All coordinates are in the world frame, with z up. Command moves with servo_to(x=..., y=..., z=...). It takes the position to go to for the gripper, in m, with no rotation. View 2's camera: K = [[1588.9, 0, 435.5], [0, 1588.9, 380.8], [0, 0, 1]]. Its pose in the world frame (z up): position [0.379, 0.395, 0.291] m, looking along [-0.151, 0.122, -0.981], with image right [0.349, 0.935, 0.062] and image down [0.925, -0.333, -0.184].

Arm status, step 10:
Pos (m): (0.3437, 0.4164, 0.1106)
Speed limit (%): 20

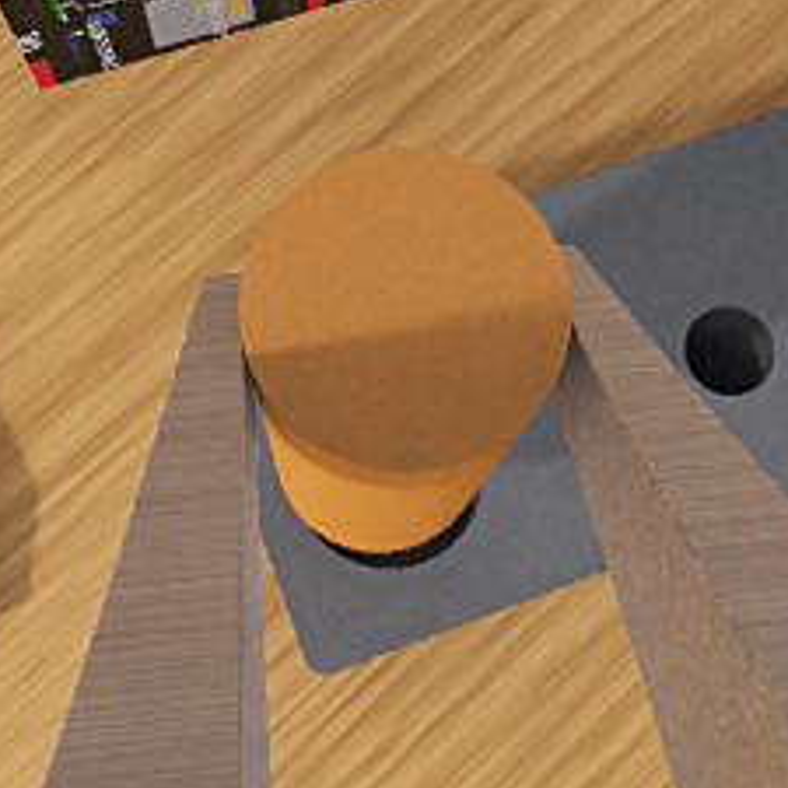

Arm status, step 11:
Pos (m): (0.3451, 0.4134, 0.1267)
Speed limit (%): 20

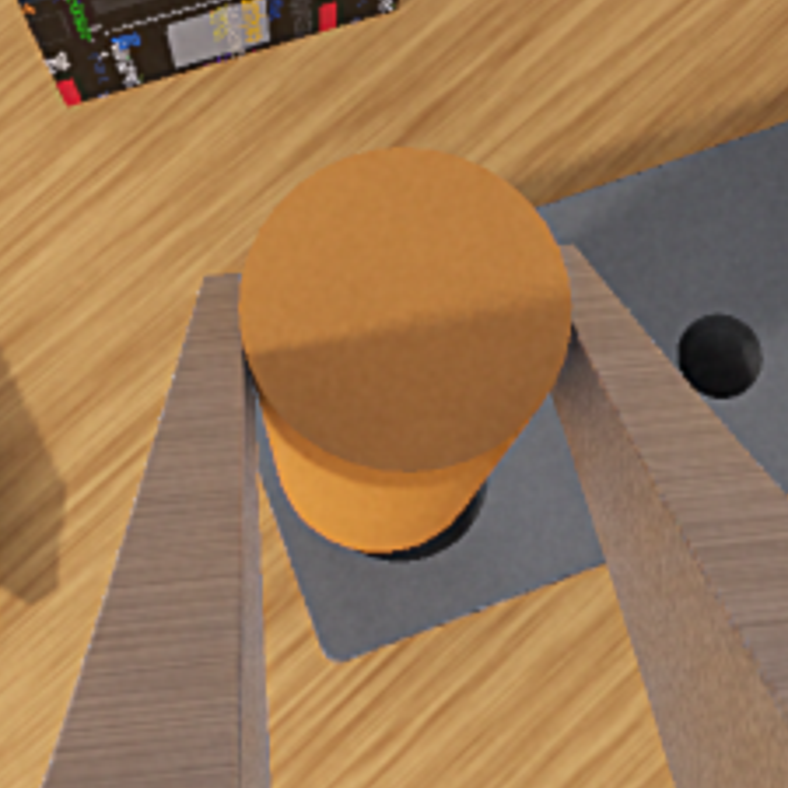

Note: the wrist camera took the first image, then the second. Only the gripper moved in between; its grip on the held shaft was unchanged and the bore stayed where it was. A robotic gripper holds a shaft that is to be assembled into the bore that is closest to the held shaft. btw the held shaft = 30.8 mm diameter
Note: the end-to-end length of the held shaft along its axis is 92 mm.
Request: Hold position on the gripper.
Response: servo_to(x=0.3451, y=0.4134, z=0.1267)

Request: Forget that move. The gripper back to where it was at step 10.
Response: servo_to(x=0.3437, y=0.4164, z=0.1106)
